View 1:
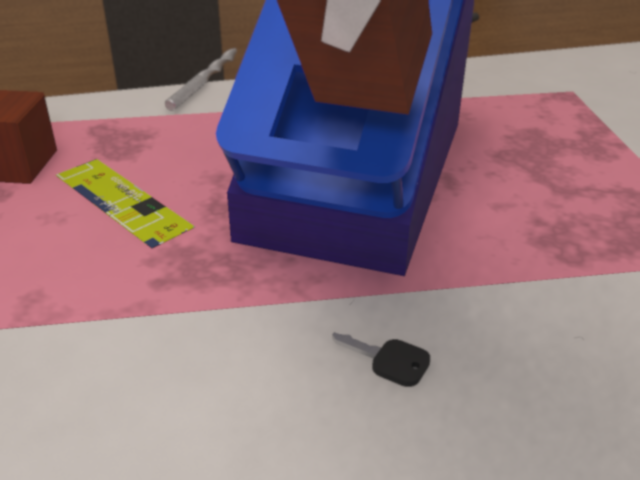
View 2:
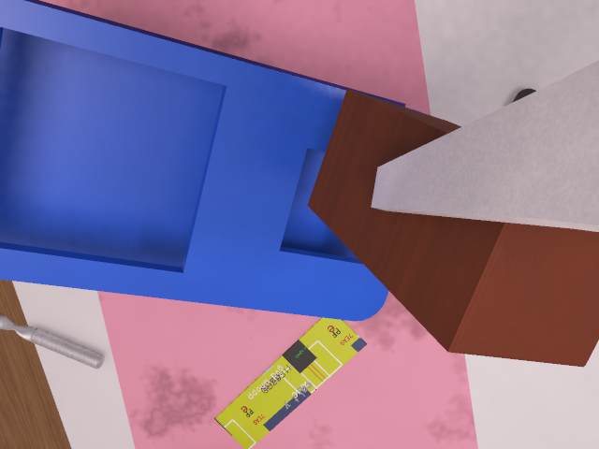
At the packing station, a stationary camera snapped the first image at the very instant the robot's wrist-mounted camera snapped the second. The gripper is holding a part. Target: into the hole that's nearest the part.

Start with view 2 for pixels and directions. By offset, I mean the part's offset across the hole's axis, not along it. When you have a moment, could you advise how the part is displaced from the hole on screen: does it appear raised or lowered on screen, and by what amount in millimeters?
Raised, 25 mm

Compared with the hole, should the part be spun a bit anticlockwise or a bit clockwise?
anticlockwise

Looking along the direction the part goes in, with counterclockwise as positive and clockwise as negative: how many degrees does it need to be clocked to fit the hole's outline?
2.0°

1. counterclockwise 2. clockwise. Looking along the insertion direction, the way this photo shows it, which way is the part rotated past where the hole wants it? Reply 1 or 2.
2

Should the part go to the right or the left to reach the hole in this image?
The left

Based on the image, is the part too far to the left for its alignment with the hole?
No

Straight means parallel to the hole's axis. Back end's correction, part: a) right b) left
b

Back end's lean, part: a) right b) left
a

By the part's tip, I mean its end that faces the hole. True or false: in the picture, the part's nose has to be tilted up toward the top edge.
False

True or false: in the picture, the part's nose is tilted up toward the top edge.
True

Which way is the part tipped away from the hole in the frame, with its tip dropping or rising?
rising
